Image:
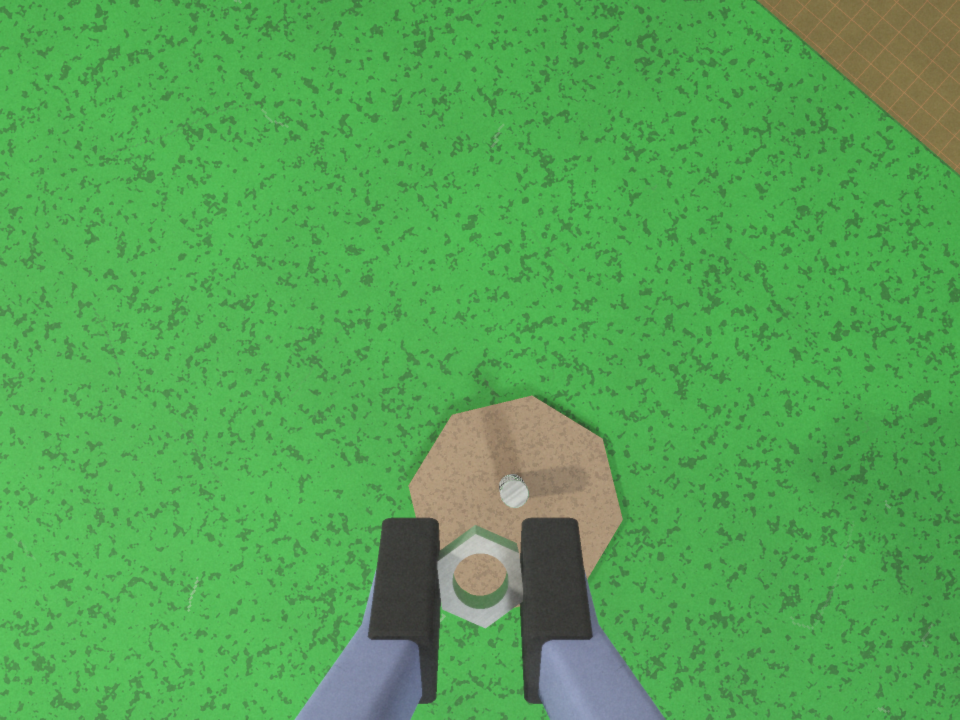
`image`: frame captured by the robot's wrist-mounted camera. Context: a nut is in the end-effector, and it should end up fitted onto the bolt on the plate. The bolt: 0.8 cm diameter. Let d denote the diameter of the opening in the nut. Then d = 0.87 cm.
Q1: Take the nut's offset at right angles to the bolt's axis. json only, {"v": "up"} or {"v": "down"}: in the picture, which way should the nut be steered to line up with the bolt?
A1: {"v": "up"}
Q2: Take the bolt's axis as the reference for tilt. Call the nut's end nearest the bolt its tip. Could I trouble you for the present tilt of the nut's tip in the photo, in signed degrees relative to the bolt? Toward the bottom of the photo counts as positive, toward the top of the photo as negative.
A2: -5°
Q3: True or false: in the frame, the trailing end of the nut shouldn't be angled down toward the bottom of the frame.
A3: True
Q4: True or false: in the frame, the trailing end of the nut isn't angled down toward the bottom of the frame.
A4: False
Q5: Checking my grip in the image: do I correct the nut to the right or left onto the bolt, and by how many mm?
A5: Right, 9.5 mm
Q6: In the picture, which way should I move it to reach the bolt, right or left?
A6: right
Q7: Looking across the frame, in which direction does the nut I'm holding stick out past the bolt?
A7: To the left.
